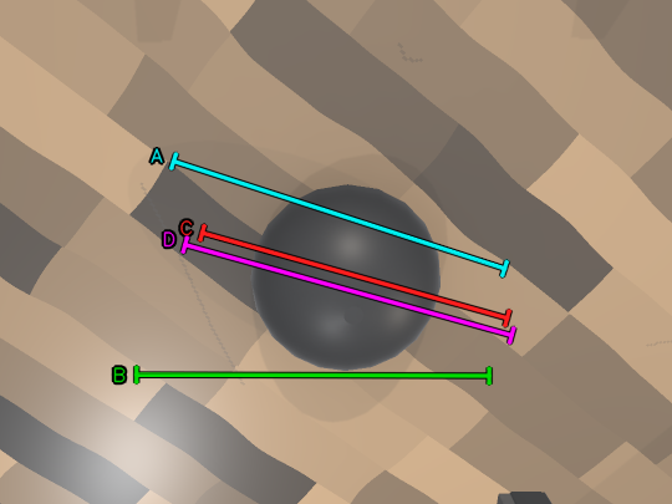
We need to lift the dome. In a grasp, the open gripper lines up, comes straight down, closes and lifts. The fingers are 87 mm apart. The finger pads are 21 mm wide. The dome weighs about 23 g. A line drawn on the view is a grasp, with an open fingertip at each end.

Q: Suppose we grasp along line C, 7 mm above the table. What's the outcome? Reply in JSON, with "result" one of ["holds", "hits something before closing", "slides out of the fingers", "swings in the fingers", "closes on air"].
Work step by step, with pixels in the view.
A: Open fingertips: [202, 232] and [507, 318]
Way in: clear.
The fingers overlap it by 19 mm from their tips.
Width at the pads: 50 mm
Once gripped, the pads press on it about 15° from head-on.
Weight: about 23 g
Center of mass: [347, 290], 4 mm horizontally from the middle of where it's gripped
The pads can hold that.
Answer: {"result": "holds"}
